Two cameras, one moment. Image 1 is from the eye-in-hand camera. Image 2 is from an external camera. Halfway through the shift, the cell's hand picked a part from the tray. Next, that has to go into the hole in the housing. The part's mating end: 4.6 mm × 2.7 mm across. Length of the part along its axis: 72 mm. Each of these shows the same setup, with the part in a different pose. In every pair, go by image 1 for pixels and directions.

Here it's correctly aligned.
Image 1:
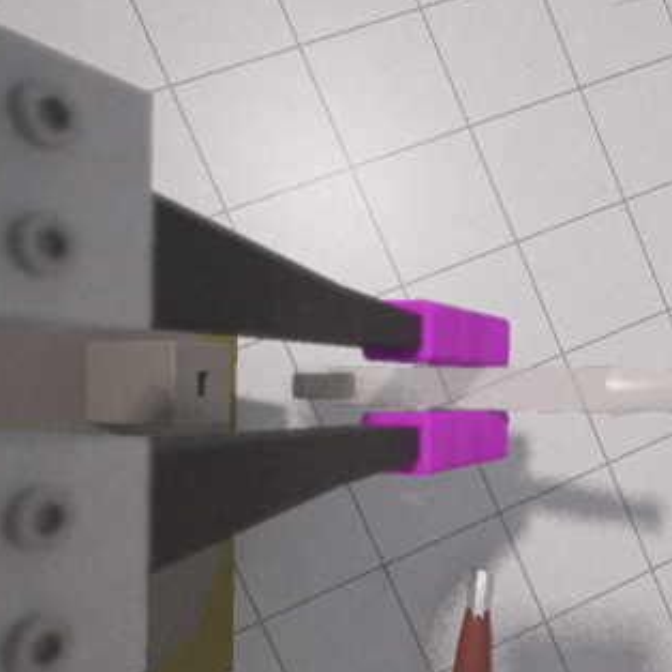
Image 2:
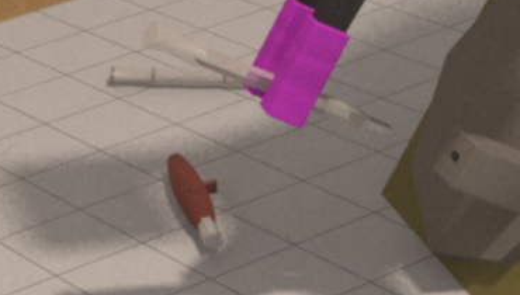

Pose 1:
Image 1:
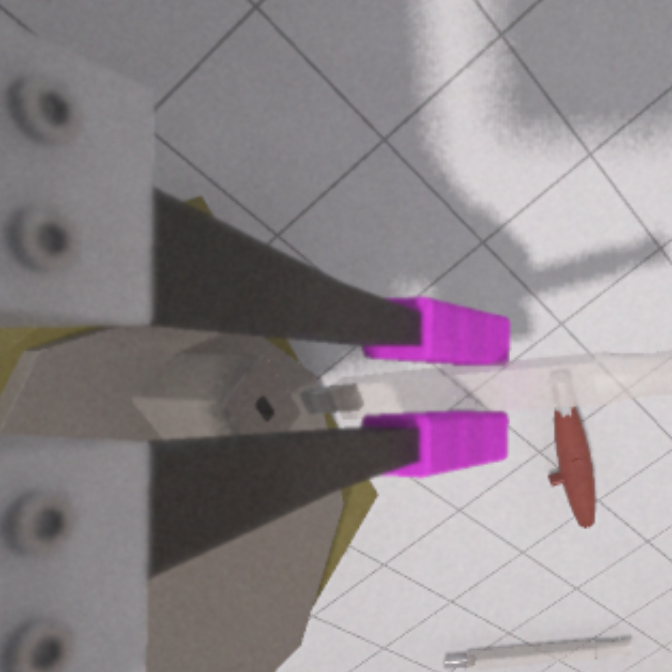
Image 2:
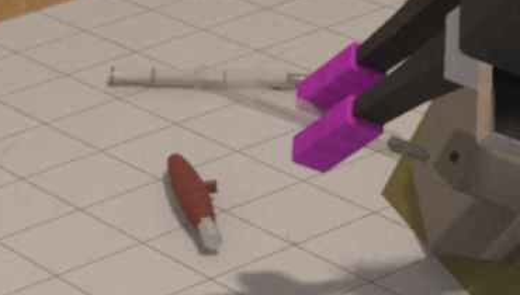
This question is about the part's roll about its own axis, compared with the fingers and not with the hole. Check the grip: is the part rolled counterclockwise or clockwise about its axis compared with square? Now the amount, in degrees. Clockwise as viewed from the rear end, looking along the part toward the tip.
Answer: 29° counterclockwise
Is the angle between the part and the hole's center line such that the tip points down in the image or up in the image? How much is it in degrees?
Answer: 5° down
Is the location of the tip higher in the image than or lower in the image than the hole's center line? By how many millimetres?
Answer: 2 mm higher
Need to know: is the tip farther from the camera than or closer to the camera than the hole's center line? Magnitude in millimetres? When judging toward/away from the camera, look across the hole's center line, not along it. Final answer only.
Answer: 2 mm farther
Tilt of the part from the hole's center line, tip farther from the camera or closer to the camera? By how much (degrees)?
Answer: 5° farther
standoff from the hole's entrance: 8 mm
